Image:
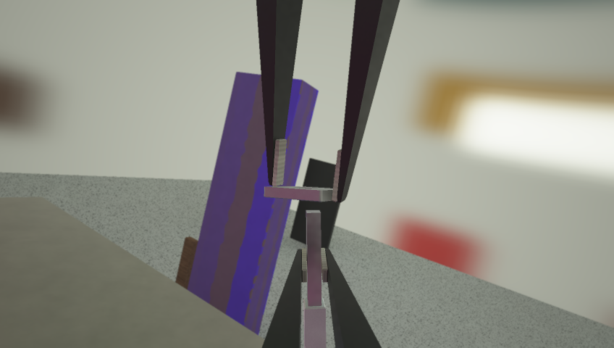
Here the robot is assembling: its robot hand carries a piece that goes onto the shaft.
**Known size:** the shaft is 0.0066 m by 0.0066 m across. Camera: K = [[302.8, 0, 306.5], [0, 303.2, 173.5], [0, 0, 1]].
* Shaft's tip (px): [313, 211]
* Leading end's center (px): [305, 198]
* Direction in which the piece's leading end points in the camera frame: [-0.04, 1.00, -0.01]
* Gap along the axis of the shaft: 7.5 mm
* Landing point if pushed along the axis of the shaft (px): [306, 214]
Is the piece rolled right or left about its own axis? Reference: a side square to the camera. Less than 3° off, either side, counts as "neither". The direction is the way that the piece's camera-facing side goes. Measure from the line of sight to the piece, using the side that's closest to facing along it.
Left
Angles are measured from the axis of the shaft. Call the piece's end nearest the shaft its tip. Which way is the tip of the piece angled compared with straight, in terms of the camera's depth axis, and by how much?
Toward the camera, 5°
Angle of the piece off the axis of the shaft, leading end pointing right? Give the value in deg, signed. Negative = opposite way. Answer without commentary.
-3
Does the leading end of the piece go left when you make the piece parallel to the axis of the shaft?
No
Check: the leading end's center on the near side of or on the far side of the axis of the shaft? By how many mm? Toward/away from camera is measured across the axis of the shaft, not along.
Unclear from this view: somewhere between 8.0 mm to the near side and 3.0 mm to the far side. A closer look or another angle would help.
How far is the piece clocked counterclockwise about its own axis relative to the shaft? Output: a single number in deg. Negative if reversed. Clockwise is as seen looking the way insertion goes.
-30
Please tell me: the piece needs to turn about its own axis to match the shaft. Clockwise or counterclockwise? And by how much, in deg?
30° counterclockwise
